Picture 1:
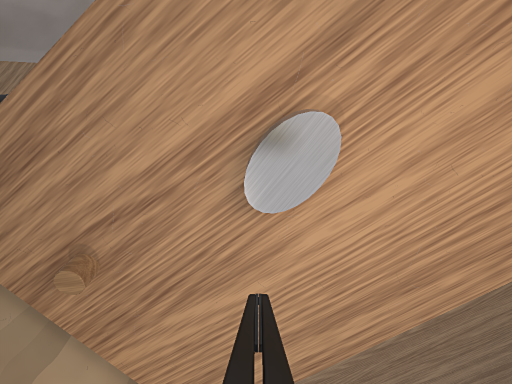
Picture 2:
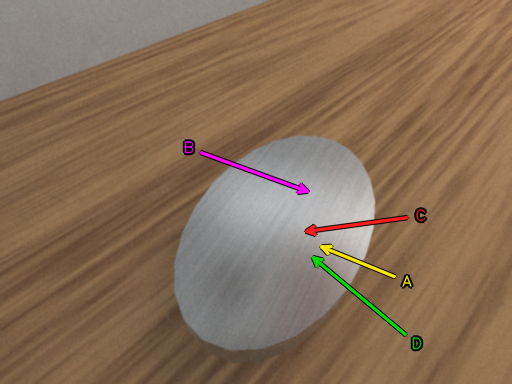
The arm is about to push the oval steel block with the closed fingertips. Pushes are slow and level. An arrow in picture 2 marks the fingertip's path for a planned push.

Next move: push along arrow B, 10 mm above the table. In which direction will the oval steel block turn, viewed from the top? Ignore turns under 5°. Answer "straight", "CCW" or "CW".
CW

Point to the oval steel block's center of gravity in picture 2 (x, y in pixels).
(280, 229)
